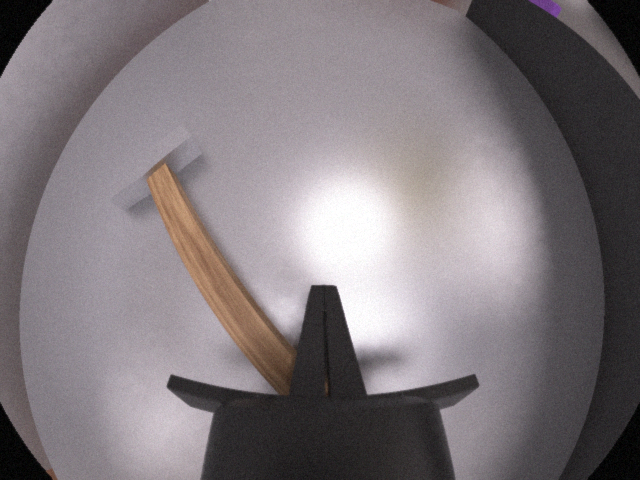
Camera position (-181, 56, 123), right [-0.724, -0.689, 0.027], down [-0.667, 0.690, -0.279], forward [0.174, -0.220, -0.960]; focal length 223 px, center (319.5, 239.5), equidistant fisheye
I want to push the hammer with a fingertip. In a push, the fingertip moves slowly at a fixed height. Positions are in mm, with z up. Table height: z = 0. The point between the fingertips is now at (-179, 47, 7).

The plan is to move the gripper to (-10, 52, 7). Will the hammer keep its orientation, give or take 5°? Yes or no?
No

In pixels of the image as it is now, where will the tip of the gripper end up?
(170, 137)
